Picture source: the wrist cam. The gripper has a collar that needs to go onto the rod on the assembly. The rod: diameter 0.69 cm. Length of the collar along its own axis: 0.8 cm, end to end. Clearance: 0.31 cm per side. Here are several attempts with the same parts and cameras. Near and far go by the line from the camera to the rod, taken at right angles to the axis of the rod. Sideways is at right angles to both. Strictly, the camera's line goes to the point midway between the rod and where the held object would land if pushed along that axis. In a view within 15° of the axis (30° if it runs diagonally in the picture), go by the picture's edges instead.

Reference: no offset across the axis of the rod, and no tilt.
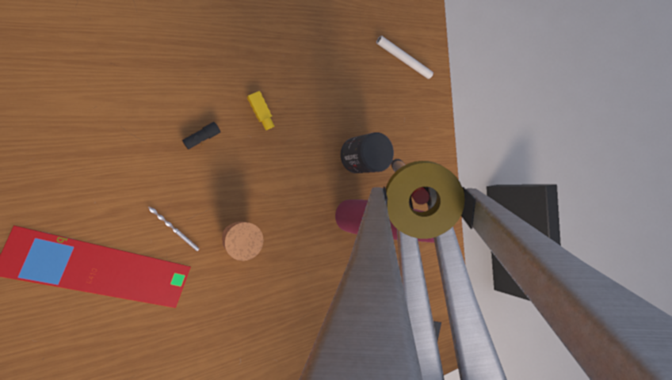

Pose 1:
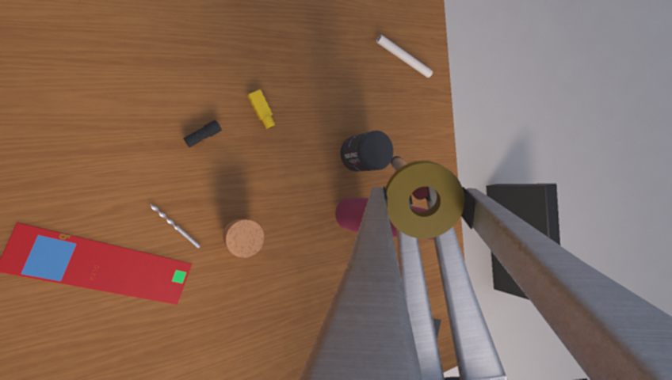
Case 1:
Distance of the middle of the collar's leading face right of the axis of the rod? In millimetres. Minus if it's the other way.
0
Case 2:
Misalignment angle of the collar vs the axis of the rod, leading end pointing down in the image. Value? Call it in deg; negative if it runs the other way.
0
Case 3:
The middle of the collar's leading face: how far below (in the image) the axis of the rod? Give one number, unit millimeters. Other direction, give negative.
+1
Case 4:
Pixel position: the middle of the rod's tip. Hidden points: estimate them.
(420, 192)
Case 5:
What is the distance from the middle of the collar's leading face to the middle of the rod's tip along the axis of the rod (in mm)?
3 mm

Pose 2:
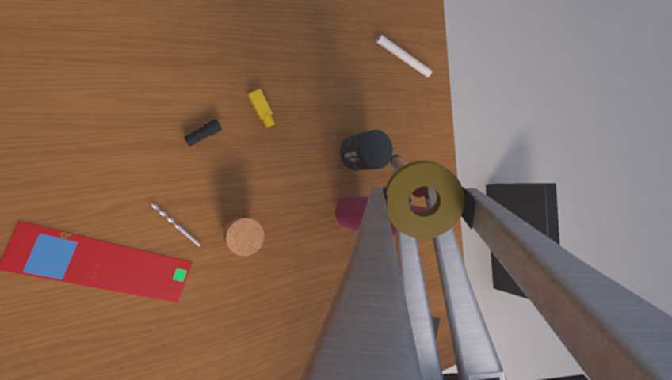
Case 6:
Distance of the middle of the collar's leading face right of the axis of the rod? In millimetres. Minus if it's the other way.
0
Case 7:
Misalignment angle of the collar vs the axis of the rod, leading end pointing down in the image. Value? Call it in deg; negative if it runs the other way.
0
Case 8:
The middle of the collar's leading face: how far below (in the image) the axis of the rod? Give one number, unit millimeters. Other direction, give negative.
+2
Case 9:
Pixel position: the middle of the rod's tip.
(418, 190)
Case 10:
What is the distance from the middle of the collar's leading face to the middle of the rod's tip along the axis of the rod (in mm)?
5 mm

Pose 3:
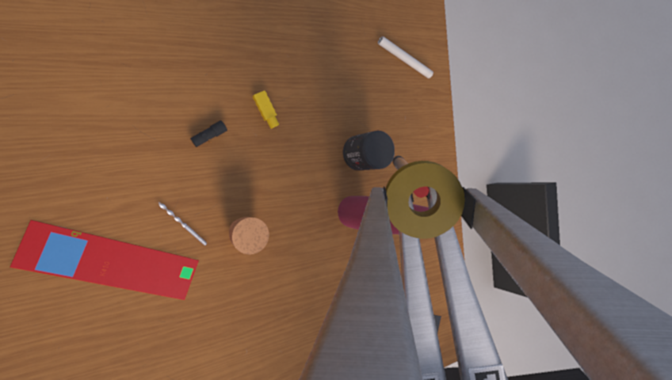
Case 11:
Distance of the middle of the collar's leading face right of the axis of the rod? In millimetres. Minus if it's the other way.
-2
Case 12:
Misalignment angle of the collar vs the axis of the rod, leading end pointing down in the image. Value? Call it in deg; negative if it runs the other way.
0
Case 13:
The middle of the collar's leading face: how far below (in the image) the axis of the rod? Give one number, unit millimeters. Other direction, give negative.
0
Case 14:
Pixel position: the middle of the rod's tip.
(421, 190)
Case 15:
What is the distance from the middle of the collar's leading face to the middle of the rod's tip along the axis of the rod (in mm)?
12 mm

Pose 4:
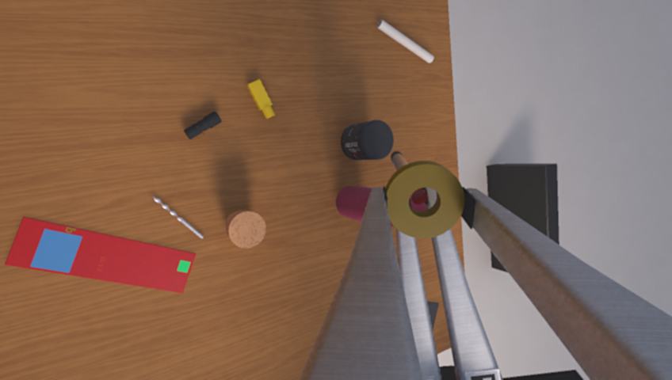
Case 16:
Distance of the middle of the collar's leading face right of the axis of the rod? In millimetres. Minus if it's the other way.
+1
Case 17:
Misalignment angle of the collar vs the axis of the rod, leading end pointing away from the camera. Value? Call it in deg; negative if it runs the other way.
0
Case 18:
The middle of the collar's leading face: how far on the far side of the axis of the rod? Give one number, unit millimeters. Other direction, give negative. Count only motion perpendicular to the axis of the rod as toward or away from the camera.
-2
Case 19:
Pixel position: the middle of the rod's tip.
(419, 197)
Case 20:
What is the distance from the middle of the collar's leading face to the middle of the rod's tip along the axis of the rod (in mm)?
6 mm

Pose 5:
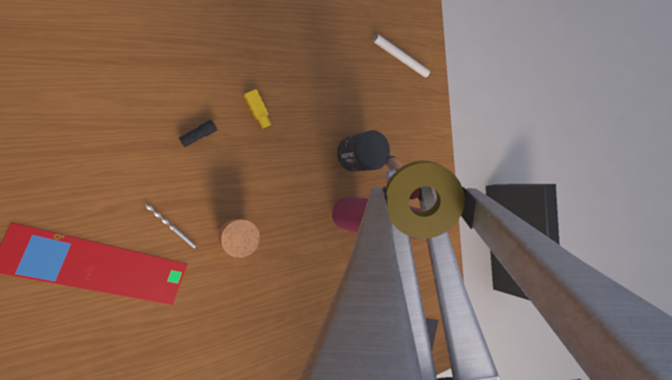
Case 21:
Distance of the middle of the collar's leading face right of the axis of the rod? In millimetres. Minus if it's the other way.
+4
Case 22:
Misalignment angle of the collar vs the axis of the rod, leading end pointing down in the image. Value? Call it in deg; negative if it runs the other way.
0
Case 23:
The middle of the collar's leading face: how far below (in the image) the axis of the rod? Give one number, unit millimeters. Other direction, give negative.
+2
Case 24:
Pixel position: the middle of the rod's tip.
(411, 191)
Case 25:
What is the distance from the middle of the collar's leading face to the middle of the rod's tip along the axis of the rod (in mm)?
2 mm

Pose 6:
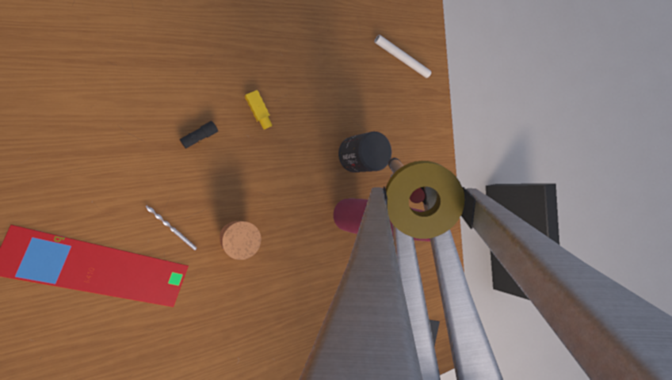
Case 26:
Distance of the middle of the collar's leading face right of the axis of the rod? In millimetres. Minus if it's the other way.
+2
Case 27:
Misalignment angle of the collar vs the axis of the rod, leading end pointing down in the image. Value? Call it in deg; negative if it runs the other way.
0
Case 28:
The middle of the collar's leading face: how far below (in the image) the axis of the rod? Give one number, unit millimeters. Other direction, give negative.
0
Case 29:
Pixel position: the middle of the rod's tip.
(416, 195)
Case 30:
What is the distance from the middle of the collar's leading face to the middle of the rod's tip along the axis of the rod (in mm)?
0 mm

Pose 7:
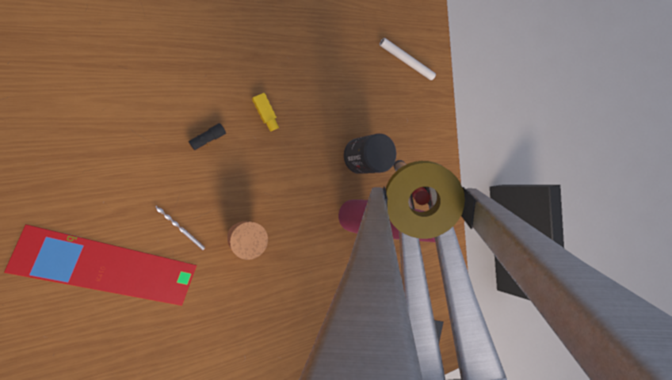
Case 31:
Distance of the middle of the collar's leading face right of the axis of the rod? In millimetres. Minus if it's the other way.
-1
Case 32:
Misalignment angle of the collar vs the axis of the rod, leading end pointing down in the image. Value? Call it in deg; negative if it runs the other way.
0
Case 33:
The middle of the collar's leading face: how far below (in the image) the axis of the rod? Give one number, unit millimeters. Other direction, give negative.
-2
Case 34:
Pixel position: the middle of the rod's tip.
(422, 198)
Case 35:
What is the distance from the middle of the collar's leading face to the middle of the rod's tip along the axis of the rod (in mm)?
5 mm
